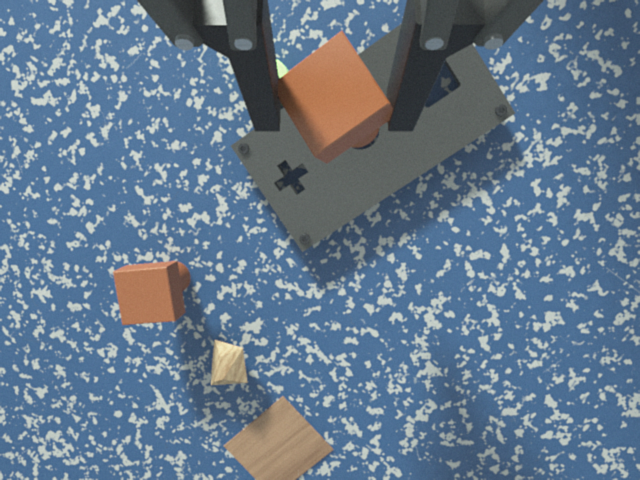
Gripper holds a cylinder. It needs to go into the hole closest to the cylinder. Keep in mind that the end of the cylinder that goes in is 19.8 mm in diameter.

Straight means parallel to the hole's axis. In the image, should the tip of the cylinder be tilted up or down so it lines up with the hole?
up
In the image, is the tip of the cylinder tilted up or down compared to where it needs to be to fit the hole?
down
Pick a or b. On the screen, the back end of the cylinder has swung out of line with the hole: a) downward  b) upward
b
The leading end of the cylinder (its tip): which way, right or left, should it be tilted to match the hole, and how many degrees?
Left, 11°
